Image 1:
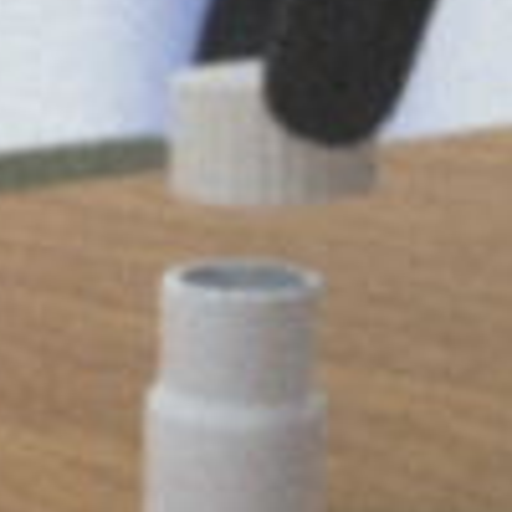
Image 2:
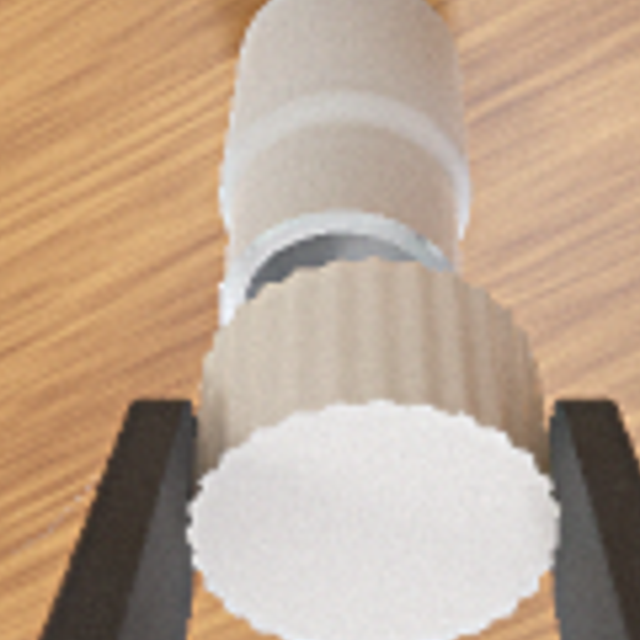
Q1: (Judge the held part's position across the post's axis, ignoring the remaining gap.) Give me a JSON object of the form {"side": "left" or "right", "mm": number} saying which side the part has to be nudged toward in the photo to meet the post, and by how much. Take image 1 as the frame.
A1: {"side": "left", "mm": 4.5}

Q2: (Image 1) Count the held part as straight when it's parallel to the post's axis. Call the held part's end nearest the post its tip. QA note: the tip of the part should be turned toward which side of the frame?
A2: Left

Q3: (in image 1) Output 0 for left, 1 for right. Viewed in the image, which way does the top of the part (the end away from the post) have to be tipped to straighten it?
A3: 1

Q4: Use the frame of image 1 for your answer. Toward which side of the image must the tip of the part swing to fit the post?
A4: Left

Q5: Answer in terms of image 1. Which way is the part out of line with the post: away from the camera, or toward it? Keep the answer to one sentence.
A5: It is out of line toward the camera.

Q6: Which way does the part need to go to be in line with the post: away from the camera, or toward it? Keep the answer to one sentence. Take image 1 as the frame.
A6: It needs to go away from the camera.
